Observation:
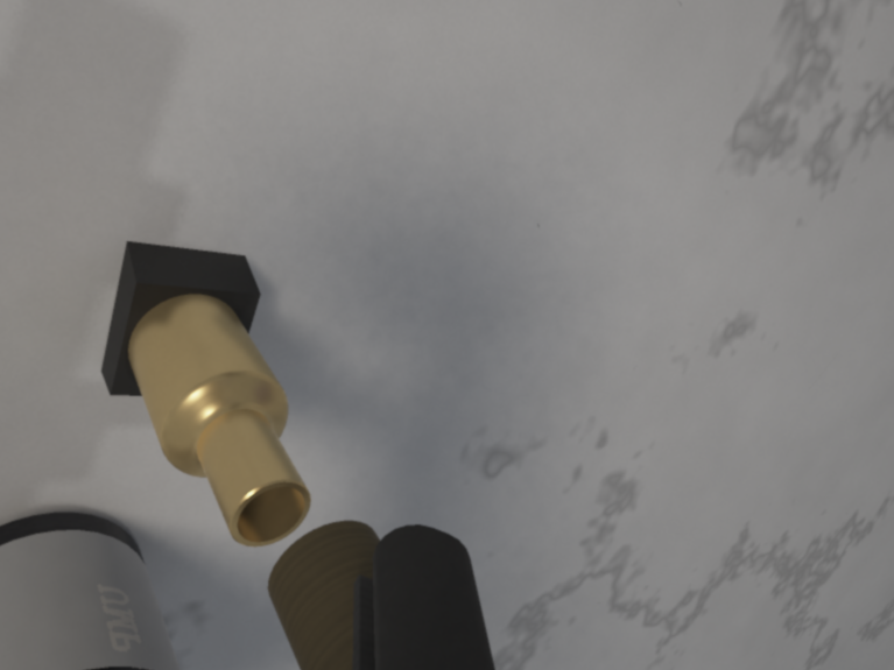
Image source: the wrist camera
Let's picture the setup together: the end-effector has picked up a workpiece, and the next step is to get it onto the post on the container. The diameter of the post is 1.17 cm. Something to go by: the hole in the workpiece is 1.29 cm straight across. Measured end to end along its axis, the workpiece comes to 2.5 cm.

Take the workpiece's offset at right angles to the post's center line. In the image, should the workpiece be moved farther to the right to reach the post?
No
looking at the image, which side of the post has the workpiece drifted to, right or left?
right
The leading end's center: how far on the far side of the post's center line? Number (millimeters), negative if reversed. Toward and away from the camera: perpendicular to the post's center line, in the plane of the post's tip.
4
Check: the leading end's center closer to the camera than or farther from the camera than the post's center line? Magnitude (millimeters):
Farther, 4 mm
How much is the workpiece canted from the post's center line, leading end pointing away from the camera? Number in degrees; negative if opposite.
0
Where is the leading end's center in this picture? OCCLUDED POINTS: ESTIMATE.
(324, 564)
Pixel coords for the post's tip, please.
(271, 514)
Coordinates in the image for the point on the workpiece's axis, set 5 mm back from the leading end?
(339, 595)
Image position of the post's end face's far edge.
(284, 539)
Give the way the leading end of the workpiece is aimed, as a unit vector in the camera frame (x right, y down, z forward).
[-0.44, -0.47, 0.76]
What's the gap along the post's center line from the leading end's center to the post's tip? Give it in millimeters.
8 mm
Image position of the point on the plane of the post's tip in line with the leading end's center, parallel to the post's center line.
(299, 519)
